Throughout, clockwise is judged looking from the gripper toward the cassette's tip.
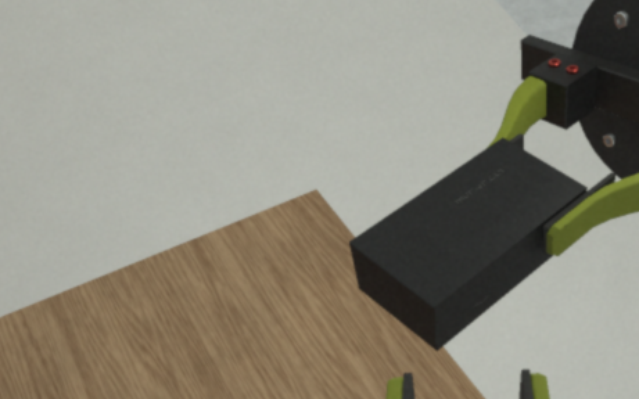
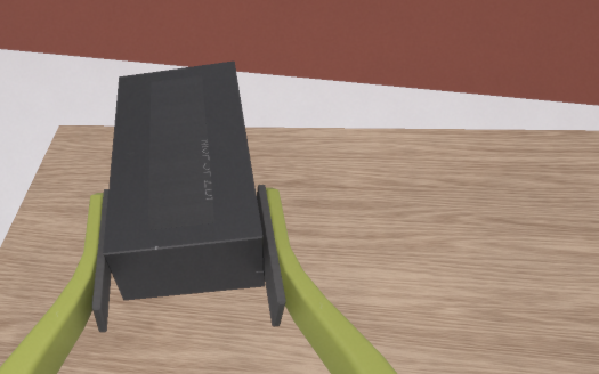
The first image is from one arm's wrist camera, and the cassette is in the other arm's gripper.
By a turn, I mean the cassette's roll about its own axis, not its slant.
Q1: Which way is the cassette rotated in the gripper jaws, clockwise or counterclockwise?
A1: counterclockwise
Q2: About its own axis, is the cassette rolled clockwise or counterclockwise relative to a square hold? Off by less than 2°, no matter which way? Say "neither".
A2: counterclockwise
